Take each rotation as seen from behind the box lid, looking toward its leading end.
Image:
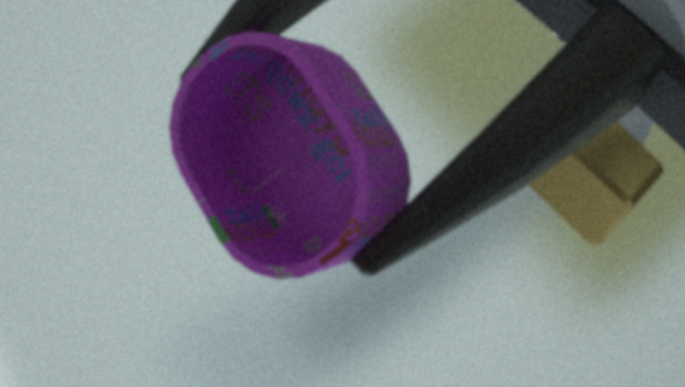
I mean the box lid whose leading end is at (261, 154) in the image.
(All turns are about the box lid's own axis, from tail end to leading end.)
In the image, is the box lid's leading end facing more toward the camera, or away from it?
Toward
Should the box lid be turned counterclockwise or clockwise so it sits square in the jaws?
Clockwise
